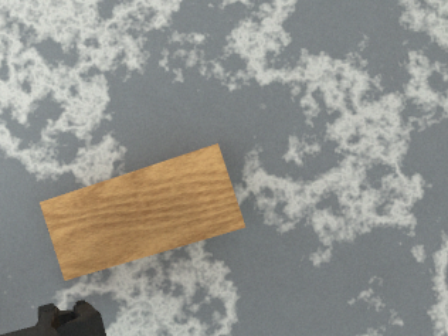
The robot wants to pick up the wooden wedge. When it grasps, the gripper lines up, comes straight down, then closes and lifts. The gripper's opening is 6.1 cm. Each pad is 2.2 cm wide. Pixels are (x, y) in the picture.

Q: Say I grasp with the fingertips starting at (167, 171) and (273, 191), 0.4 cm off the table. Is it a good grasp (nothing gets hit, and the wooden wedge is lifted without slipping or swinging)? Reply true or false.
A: false
